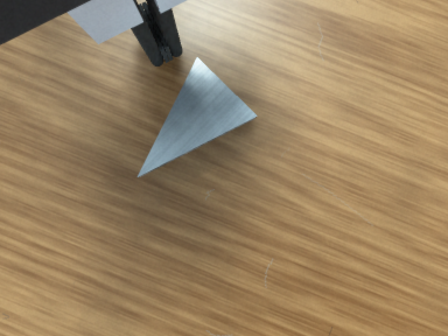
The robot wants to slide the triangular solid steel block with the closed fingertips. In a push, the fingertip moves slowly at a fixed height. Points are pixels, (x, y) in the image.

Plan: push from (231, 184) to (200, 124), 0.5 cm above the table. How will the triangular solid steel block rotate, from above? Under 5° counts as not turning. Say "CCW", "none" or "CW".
none
